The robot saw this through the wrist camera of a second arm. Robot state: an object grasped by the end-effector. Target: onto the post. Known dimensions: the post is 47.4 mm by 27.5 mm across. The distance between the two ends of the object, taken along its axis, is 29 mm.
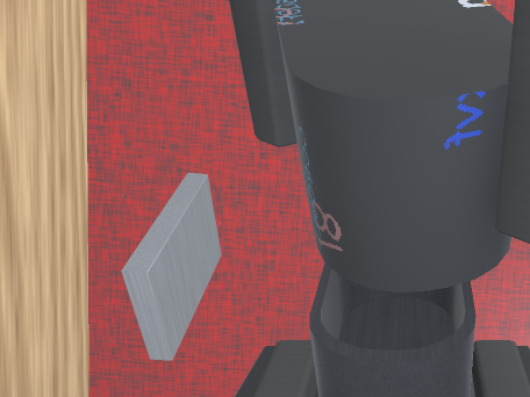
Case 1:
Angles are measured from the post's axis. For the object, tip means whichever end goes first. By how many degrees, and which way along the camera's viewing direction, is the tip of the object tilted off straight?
11° away from the camera
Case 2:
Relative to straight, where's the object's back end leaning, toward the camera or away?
It's leaning toward the camera.
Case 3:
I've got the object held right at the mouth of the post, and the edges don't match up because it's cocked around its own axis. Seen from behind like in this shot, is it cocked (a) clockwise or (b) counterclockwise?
b
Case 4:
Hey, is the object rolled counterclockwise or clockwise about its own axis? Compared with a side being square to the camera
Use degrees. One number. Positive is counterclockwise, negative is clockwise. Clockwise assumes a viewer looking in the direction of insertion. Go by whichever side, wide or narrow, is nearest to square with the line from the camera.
12
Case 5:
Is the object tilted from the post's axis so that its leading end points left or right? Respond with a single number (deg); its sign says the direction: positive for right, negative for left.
1
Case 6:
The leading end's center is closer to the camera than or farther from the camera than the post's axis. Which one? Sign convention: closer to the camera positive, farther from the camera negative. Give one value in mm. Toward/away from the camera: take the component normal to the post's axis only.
-8.6
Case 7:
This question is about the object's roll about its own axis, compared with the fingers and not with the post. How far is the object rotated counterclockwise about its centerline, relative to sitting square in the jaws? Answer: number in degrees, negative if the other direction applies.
-32
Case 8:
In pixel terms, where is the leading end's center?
(399, 196)
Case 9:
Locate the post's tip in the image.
(394, 280)
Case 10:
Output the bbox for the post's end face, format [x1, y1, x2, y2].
[309, 225, 475, 362]
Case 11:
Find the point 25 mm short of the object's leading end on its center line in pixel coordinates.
(395, 53)
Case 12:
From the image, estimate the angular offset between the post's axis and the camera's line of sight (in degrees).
60 degrees
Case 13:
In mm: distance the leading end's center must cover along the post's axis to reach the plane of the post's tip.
12.7 mm
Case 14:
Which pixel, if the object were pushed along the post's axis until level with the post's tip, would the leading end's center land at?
(400, 258)
